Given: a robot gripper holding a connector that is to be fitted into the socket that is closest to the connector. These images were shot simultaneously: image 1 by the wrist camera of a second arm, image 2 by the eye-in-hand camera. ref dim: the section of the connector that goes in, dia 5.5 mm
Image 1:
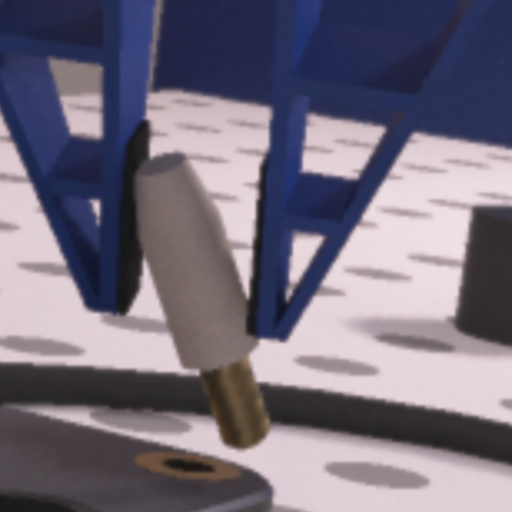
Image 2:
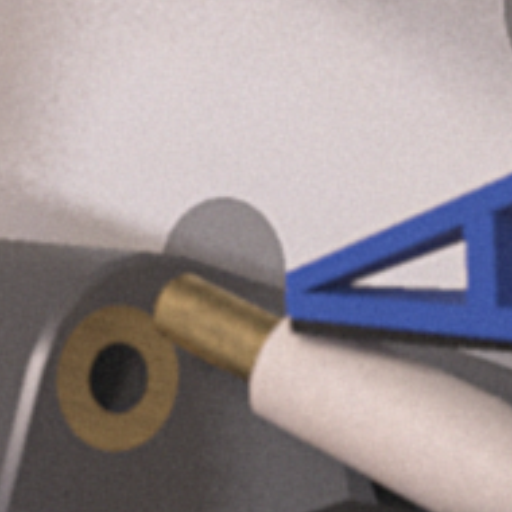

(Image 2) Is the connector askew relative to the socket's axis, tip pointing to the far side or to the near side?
Near side

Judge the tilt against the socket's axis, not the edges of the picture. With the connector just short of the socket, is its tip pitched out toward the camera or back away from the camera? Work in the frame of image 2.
Out toward the camera

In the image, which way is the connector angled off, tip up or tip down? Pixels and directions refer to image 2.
Tip up

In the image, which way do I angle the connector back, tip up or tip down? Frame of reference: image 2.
Tip down

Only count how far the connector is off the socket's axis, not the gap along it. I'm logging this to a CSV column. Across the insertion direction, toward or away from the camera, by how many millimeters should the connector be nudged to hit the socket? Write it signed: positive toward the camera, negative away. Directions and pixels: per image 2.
0.6

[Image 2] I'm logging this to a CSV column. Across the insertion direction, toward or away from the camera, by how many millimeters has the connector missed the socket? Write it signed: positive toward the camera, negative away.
-0.6
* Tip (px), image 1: (248, 441)
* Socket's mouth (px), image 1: (188, 466)
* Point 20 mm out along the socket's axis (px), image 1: (211, 285)
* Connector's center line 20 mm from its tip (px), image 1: (195, 274)
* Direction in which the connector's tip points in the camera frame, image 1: [0.28, 0.84, 0.47]
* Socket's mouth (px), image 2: (118, 377)
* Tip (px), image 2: (169, 301)
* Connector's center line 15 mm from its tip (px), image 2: (333, 387)
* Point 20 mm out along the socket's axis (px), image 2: (285, 417)
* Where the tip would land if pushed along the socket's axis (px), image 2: (137, 297)
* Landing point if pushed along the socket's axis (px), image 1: (243, 479)
